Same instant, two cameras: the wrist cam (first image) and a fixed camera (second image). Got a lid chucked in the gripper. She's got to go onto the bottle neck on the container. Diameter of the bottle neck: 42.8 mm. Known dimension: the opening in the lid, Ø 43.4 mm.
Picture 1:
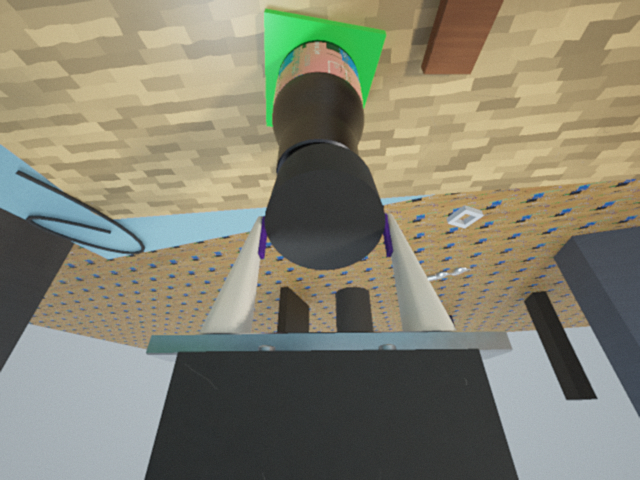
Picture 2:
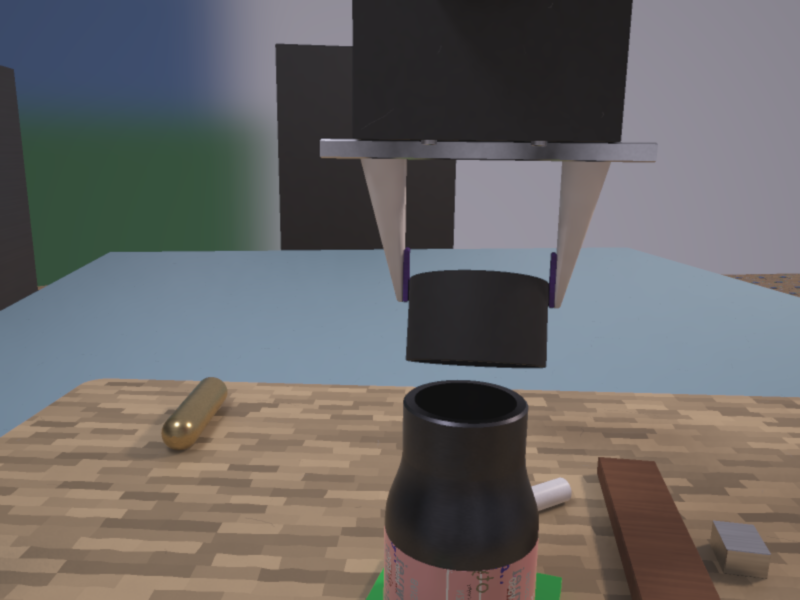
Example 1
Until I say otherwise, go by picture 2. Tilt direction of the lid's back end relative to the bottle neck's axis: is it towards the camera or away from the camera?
away
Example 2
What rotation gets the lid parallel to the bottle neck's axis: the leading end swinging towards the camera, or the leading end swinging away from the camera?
away
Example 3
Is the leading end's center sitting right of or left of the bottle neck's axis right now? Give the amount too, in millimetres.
2.8 mm right
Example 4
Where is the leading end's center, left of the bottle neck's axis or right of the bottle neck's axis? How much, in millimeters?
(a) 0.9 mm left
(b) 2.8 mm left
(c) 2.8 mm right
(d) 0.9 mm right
c
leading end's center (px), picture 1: [324, 193]
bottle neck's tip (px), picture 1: [318, 176]
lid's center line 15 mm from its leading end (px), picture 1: [324, 209]
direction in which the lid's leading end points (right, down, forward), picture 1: [0.01, -0.61, 0.79]
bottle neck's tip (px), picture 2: [465, 399]
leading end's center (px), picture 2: [475, 364]
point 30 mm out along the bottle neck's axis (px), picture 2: [468, 314]
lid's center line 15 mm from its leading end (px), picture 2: [476, 320]
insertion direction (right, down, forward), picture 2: [-0.01, 0.98, 0.22]
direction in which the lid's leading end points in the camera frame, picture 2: [-0.06, 0.99, -0.13]
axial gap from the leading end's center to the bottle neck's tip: 12.6 mm
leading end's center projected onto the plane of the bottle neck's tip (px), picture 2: [473, 399]
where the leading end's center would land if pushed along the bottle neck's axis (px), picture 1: [323, 174]
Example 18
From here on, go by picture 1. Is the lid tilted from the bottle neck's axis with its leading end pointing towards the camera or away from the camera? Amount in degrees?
20° away
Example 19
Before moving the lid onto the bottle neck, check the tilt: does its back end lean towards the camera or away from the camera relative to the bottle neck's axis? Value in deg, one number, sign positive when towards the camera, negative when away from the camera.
20
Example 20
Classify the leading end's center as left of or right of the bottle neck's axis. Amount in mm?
2.8 mm right
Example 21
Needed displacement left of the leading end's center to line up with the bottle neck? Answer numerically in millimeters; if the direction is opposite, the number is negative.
2.8
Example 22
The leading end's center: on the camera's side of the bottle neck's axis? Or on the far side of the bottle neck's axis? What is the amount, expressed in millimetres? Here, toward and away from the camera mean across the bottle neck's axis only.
0.9 mm to the camera's side
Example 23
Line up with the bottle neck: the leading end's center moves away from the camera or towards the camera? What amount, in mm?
0.9 mm away
